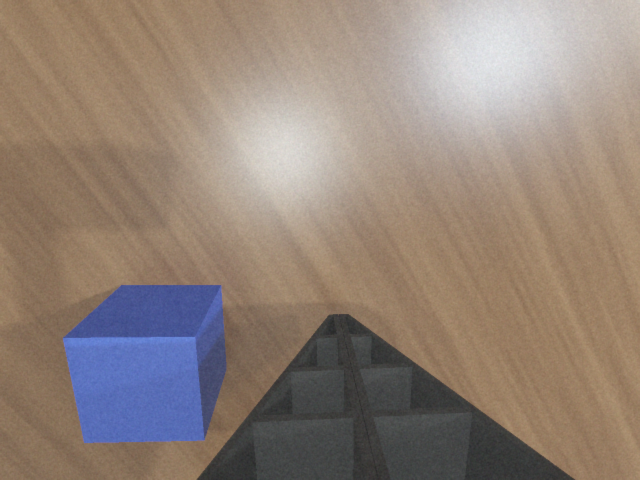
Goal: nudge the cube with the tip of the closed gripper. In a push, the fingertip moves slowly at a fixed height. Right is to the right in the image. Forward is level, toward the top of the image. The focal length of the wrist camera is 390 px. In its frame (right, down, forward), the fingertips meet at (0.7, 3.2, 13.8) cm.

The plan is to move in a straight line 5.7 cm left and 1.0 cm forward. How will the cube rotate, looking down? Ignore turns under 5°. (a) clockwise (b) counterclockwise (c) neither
b

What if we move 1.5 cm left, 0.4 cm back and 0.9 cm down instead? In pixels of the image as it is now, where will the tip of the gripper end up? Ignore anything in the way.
(298, 328)

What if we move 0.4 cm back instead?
(338, 340)

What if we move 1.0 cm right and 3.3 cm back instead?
(363, 406)
